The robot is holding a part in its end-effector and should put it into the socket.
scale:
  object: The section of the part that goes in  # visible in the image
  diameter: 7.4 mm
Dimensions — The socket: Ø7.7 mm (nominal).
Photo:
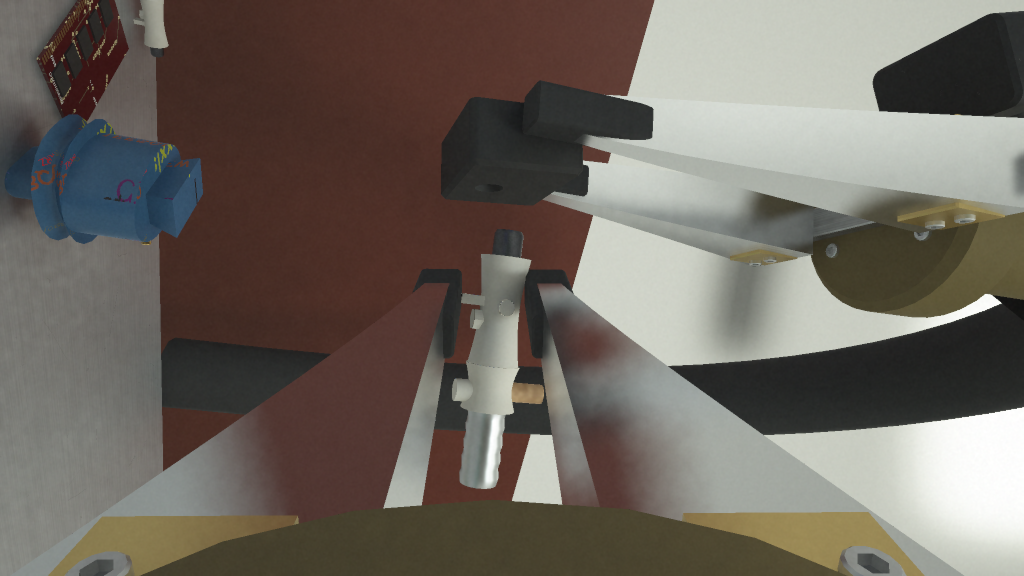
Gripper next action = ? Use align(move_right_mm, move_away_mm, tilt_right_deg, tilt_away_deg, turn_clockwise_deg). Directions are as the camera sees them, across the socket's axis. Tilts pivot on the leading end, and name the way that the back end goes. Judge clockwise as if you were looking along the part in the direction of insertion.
align(-5.2, 6.5, 7, -6, 0)
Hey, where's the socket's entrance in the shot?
(489, 188)
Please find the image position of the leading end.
(509, 230)
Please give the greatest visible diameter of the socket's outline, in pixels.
29 px
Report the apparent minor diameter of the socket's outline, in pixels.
8 px
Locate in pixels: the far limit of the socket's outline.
(489, 191)
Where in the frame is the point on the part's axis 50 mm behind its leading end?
(484, 428)
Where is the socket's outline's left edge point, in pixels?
(474, 188)
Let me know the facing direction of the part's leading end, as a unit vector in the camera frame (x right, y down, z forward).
[0.12, -0.99, 0.01]
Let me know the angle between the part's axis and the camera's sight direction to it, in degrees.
84.2°
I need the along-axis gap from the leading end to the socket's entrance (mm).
12.8 mm
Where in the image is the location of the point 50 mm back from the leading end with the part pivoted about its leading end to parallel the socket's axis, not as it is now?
(510, 432)
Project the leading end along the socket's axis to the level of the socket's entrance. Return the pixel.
(509, 181)
